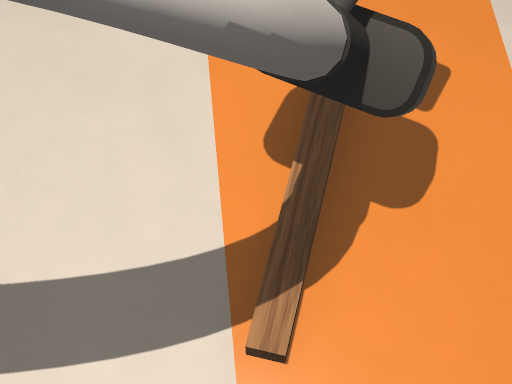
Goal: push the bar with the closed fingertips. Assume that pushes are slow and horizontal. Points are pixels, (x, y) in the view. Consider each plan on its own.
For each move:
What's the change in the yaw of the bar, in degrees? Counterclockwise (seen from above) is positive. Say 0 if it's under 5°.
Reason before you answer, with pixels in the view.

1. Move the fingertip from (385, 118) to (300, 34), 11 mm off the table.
Center of mass: (303, 199)
Looking along the push, its line passes 96 mm right of the center of mass.
Pushing on the right turns it counterclockwise.
Answer: 14

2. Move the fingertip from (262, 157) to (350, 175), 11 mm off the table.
Center of mass: (303, 199)
Looking along the push, its line passes 28 mm left of the center of mass.
Pushing on the left turns it clockwise.
Answer: -23

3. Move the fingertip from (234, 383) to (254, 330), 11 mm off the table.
Center of mass: (303, 199)
The line of the push goes through the center of mass.
That leaves almost no lever to turn it.
Answer: 0

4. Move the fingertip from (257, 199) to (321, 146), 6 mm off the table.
Center of mass: (303, 199)
Looking along the push, its line passes 25 mm left of the center of mass.
Pushing on the left turns it clockwise.
Answer: -7

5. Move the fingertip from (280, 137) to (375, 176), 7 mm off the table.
Center of mass: (303, 199)
Looking along the push, its line passes 44 mm left of the center of mass.
Pushing on the left turns it clockwise.
Answer: -33
